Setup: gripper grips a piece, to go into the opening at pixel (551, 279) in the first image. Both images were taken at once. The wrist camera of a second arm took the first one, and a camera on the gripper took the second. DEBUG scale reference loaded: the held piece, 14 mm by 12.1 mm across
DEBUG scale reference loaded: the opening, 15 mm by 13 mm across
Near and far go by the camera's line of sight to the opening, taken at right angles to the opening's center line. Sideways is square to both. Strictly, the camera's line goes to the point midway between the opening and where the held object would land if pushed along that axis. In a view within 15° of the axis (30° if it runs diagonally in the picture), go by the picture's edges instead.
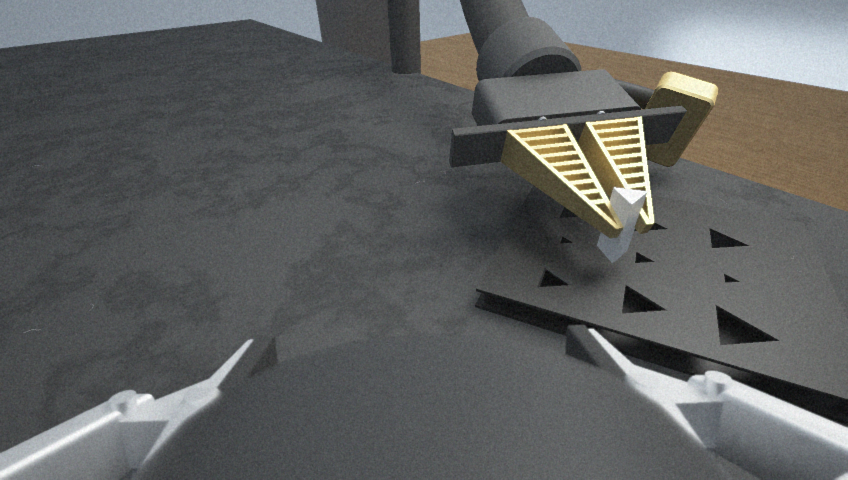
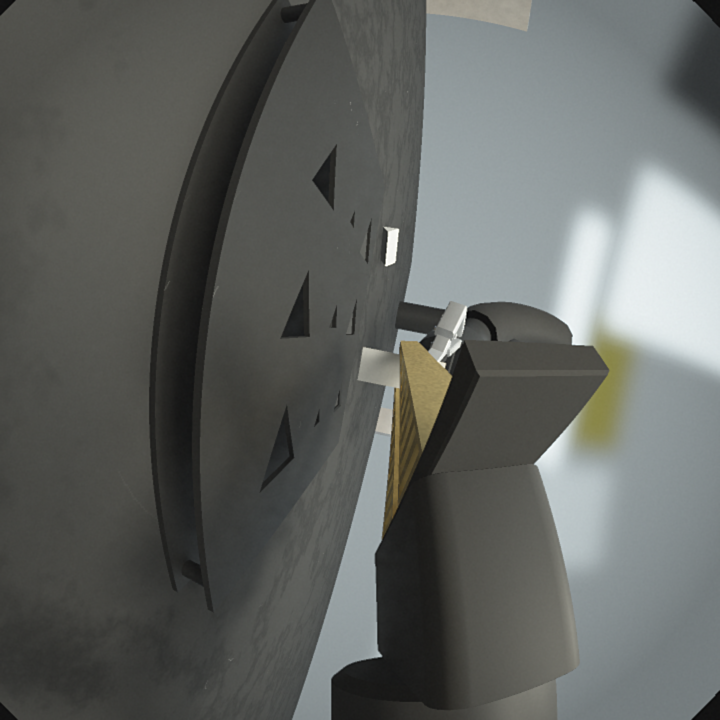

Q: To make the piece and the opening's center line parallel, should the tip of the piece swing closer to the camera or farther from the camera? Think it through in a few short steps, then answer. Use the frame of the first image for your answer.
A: If it were straight, the piece would be seen about 55° from end-on
It's seen about 53° from end-on
Its rear end leans 55 - 53 = 2° closer to the camera, so its tip points farther from the camera
Answer: closer
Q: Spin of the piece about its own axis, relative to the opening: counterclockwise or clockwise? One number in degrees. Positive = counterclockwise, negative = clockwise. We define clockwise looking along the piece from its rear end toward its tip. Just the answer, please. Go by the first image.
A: 37
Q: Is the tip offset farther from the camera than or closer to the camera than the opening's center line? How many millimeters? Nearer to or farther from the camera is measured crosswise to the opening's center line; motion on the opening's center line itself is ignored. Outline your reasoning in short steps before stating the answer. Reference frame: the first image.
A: The first image: tip at (612, 253), opening at (551, 279)
The second image: tip at (361, 361), opening at (338, 400)
Let g be the gap along the axis, d the offset away from the first image's camera, and s the offset to the right in the first image
s ≈ 23.7 mm
In the first image it looks 18.7 mm out along the axis: 0.77 g + 0.64 d - 0.05 s = 18.7
In the second image it looks 5.7 mm out along the axis: 0.98 g - 0.18 d - 0.05 s = 5.7
Solving: g = 10.4 mm, d = 18.5 mm
Answer: farther, 18.5 mm
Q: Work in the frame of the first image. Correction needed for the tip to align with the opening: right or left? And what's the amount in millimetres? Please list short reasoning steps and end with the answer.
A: Tip at (612, 253), opening at (551, 279)
Gap along the axis ≈ 10.5 mm
Pushed straight in, it lands at (607, 269)
Its miss has a component of 51.0 px right
Scale that way ≈ 2.15 px/mm
Offset = 51.0 / 2.15 = 23.7 mm
Answer: left, 23.7 mm
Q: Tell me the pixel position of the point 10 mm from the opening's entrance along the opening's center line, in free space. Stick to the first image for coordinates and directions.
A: (555, 263)
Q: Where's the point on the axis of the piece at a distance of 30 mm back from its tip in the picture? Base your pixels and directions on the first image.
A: (628, 201)
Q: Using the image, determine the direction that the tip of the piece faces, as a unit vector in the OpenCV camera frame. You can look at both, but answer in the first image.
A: [0.04, 0.78, 0.62]
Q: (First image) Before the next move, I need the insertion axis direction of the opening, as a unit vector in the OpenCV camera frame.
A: [0.02, 0.81, 0.59]
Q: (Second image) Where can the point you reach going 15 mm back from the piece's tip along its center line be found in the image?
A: (396, 368)
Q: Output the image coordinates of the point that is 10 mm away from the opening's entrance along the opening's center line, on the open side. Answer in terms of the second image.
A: (358, 404)
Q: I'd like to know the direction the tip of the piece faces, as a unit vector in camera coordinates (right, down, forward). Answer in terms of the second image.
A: [-0.97, -0.19, 0.12]
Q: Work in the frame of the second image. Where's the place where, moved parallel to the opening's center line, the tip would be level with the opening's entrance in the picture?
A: (337, 356)
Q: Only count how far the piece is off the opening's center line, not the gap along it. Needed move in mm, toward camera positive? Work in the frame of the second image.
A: -22.9 mm
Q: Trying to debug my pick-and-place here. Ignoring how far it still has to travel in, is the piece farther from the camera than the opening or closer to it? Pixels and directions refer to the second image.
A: Closer
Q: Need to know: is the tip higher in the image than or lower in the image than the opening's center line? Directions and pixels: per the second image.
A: higher
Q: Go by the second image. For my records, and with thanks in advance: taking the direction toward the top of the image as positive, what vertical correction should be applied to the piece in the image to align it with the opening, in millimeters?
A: -19.4 mm
